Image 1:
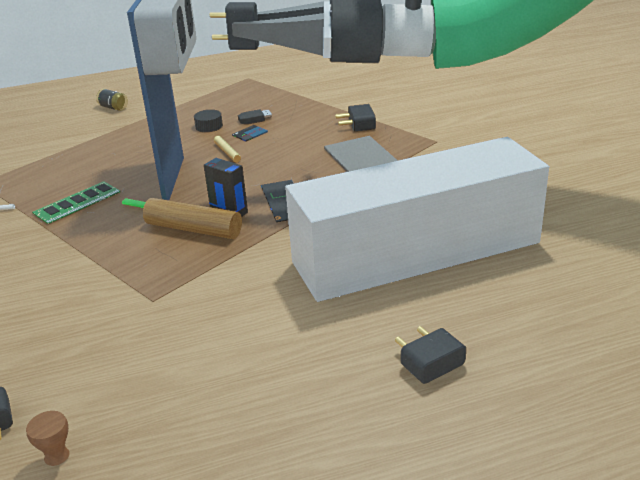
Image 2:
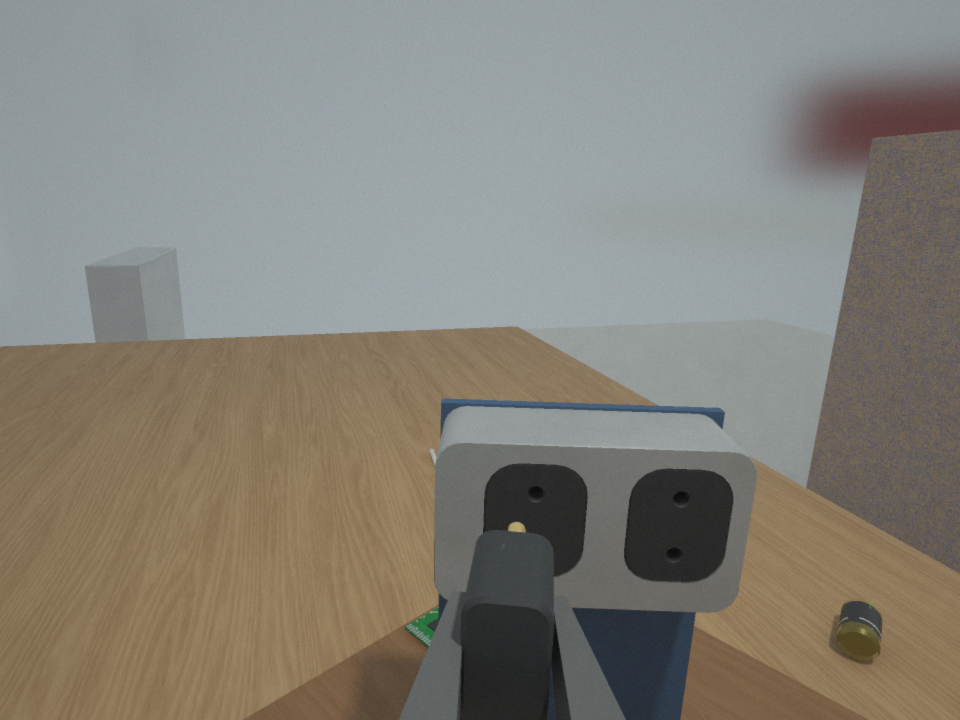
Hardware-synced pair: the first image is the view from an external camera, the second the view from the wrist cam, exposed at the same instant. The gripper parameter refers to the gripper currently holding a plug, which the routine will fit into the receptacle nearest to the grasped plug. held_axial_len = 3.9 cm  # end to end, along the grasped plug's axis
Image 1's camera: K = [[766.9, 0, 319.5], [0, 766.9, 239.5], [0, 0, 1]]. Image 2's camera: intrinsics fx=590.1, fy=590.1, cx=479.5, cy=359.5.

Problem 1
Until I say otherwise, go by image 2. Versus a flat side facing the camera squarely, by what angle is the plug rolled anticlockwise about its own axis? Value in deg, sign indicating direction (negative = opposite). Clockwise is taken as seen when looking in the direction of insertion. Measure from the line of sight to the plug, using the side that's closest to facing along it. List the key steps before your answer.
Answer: Across its tip, its midline runs from (507, 560) to (523, 561)
Square to the camera, that would run from (507, 559) to (523, 561)
So it's rolled about 2° anticlockwise
=> 2

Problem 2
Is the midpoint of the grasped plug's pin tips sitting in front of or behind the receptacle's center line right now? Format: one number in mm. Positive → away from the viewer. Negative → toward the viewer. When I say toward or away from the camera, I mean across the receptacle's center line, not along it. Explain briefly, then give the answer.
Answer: Image 2: tip at (515, 560), receptacle at (534, 522)
Image 1: tip at (210, 26), receptacle at (181, 30)
Let g be the gap along the axis, d the offset away from image 2's camera, and s the offset to the right in image 2
s ≈ -6.4 mm
In image 2 it looks 9.0 mm out along the axis: 0.51 g + 0.86 d + 0.03 s = 9.0
In image 1 it looks 24.8 mm out along the axis: 0.98 g + 0.08 d + 0.18 s = 24.8
Solving: g = 26.9 mm, d = -5.3 mm
=> -5.3

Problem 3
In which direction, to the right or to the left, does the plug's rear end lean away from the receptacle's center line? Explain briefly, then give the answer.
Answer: Tip at (515, 560)
30 mm back along its center line: (507, 647)
If it were straight, that would be at (520, 645)
The difference has a component of 13.3 px to the left
At about 4.77 px/mm, that's 13.3 / 4.77 = 2.8 mm
Its rear end leans asin(2.8 / 30) = 5° that way, so its tip points to the right
=> left

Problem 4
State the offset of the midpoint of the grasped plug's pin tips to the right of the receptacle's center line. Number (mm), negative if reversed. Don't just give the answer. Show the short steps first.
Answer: Tip at (515, 560), receptacle at (534, 522)
Gap along the axis ≈ 26.9 mm
Pushed straight in, it lands at (511, 508)
Its miss has a component of 21.2 px to the left
Scale that way ≈ 3.3 px/mm
Offset = 21.2 / 3.3 = 6.4 mm
=> -6.4

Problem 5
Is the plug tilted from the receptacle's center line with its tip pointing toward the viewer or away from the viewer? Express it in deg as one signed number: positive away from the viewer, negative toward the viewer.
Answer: -1

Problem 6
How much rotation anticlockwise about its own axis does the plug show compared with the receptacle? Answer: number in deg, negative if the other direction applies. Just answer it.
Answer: 0
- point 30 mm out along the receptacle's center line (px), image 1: (216, 28)
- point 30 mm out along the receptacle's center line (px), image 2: (542, 584)
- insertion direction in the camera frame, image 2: [0.02, -0.26, 0.97]
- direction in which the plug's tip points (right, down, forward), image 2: [0.11, -0.28, 0.95]
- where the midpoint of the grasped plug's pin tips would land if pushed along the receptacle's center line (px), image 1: (179, 27)

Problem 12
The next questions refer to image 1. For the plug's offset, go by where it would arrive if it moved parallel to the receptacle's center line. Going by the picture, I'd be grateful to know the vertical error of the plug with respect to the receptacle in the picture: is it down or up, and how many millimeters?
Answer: Up, 2.1 mm

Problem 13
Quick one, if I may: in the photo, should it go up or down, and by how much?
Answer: Down, 2.1 mm
